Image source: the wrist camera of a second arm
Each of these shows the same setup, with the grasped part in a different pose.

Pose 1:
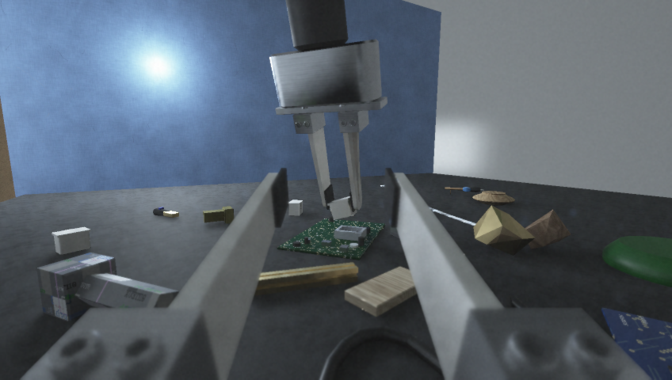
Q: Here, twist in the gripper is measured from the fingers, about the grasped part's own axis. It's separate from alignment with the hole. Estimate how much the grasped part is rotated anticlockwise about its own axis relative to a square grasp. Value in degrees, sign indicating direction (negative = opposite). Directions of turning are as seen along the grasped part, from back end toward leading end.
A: 0
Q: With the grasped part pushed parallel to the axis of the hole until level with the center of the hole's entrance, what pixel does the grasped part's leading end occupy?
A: [345, 229]
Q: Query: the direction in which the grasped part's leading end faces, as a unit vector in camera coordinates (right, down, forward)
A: [0.30, 0.95, 0.05]

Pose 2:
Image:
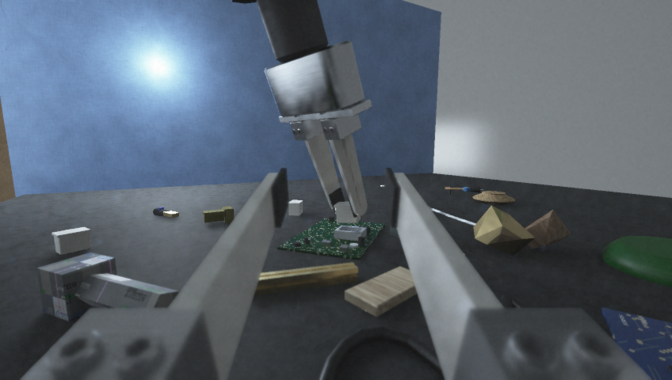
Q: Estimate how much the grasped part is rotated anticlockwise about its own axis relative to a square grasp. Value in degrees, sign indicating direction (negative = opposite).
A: 29
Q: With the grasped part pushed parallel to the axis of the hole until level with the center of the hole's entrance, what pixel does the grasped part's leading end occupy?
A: [348, 229]
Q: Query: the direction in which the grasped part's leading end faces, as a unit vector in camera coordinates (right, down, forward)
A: [0.11, 0.97, 0.21]

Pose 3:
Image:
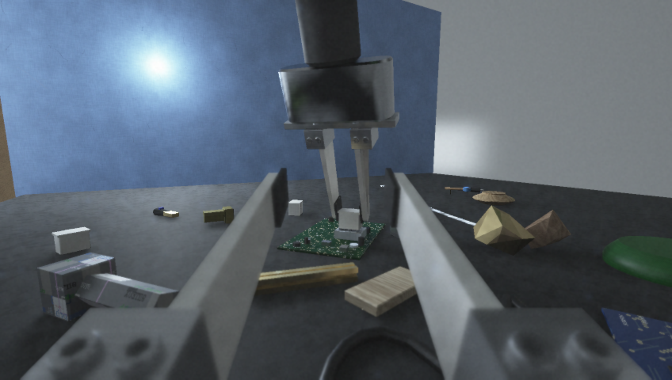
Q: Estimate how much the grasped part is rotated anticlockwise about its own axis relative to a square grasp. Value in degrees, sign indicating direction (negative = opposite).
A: 0
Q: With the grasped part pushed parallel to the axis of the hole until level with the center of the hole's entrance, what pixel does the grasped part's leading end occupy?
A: [350, 229]
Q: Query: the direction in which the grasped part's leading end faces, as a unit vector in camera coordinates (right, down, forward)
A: [0.00, 0.99, 0.14]

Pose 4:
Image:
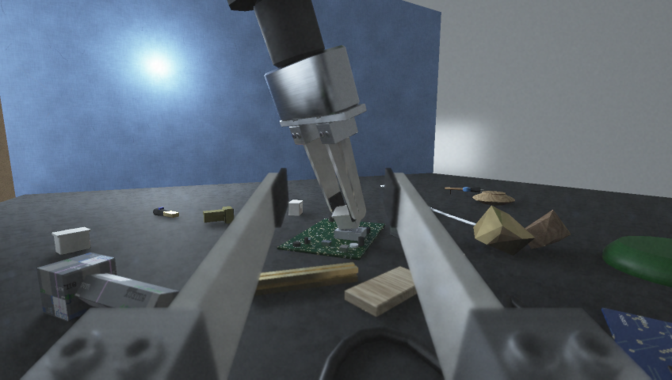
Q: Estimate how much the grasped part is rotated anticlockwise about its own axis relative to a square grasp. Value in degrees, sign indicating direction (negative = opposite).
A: 29
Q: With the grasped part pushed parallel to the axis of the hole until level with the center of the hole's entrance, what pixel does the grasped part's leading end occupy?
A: [349, 229]
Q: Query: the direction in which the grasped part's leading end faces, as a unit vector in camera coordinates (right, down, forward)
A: [0.34, 0.81, 0.48]

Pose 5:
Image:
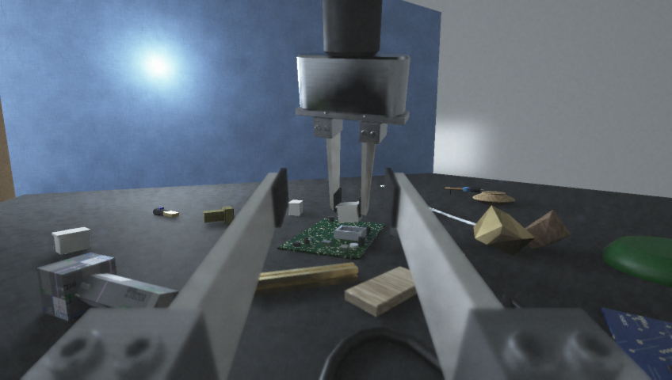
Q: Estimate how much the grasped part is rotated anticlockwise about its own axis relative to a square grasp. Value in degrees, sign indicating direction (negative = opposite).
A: 1
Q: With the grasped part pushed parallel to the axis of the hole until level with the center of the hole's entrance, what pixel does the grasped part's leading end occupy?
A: [350, 227]
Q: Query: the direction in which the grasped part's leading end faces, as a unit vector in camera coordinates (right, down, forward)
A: [0.13, 0.98, 0.14]

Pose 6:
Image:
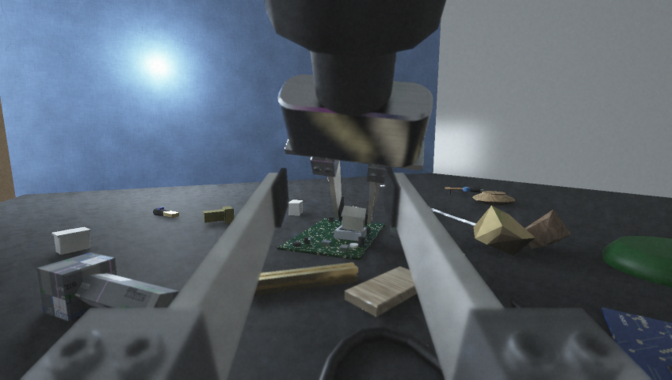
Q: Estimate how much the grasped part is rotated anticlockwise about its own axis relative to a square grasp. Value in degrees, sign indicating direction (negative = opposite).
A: 0
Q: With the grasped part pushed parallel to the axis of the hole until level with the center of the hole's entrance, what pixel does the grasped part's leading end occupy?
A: [353, 229]
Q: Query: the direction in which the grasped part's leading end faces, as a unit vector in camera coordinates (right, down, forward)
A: [-0.02, 0.83, 0.56]

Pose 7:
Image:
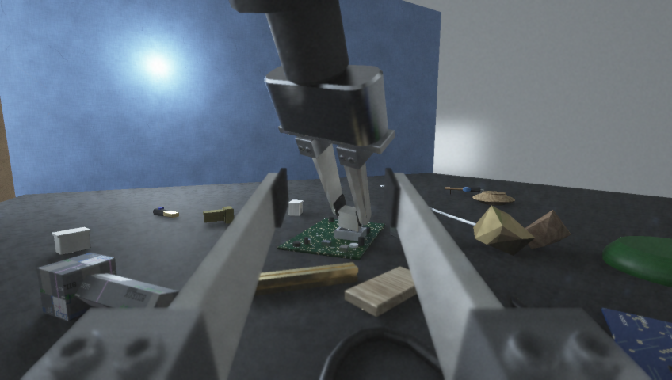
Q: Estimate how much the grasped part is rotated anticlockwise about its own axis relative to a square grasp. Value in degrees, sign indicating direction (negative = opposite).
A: 9
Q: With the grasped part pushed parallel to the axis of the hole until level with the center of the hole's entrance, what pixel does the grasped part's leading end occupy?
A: [350, 229]
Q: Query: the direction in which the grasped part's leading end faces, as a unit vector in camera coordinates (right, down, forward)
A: [-0.02, 0.91, 0.41]

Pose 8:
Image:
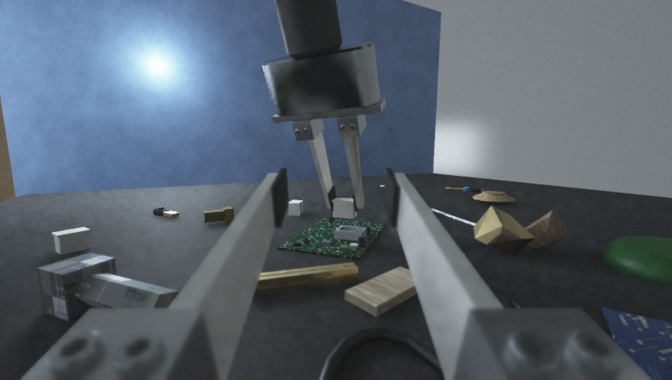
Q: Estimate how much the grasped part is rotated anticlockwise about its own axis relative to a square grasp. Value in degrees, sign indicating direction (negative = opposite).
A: 2
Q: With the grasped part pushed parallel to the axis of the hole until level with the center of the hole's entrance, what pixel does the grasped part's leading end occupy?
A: [345, 227]
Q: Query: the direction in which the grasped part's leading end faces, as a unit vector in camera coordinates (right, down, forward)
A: [0.00, 0.99, 0.14]
